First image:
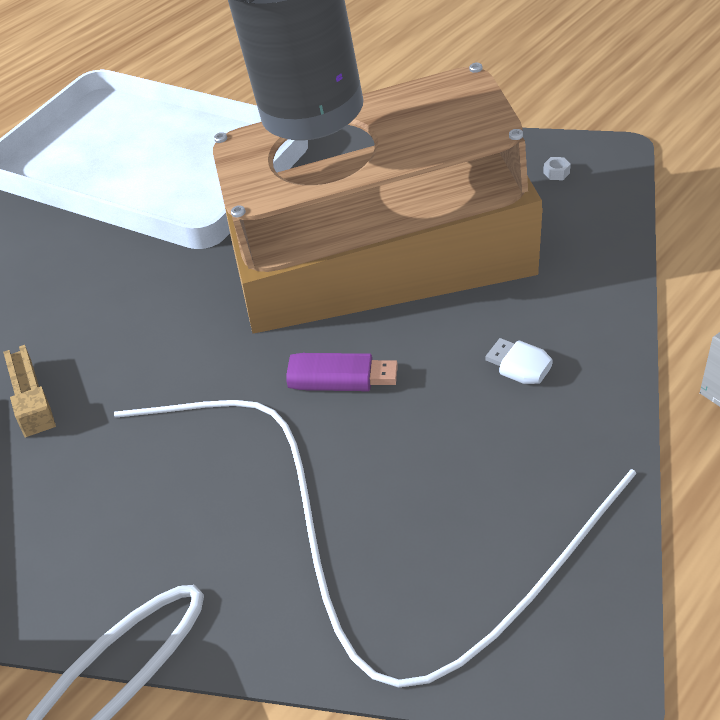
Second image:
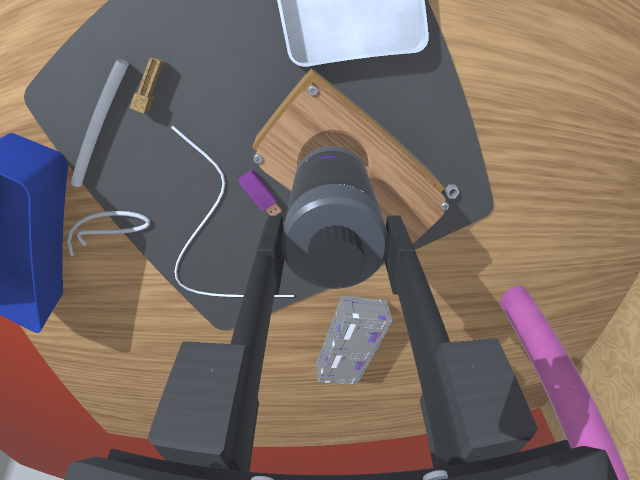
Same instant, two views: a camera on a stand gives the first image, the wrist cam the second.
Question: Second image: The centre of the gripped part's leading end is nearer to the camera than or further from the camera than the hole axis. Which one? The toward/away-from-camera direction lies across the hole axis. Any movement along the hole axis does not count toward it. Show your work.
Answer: The second image: leading end at [331, 180], hole at [334, 166]
The first image: leading end at [312, 111], hole at [322, 150]
Let g be the gap along the axis, d the offset away from the second image's camera, and s the offset to the right in the second image
s ≈ -2.8 mm
In the second image it looks 9.3 mm out along the axis: 0.32 g + 0.95 d + 0.02 s = 9.3
In the first image it looks 17.9 mm out along the axis: 0.82 g - 0.38 d + 0.42 s = 17.9
Solving: g = 24.1 mm, d = 1.7 mm
Answer: Further

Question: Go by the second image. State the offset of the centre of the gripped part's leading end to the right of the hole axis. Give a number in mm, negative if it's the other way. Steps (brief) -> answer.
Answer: Leading end at [331, 180], hole at [334, 166]
Gap along the axis ≈ 24.1 mm
Pushed straight in, it lands at [330, 168]
Its miss has a component of 3.9 px to the left
Scale that way ≈ 1.39 px/mm
Offset = 3.9 / 1.39 = 2.8 mm
Answer: -2.8

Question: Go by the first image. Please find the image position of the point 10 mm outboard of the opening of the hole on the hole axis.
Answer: [318, 132]

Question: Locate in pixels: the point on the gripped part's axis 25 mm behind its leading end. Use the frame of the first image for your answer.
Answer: [301, 64]

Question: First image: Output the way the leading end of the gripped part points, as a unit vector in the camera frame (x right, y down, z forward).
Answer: [0.16, 0.68, 0.72]

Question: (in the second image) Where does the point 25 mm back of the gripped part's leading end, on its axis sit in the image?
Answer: [332, 195]

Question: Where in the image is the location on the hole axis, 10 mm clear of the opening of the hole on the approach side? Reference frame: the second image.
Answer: [334, 170]

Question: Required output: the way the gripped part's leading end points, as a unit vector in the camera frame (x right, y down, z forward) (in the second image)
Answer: [0.00, -0.52, 0.85]

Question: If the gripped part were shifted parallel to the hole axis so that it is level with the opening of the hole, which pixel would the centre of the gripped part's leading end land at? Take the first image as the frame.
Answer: [322, 154]
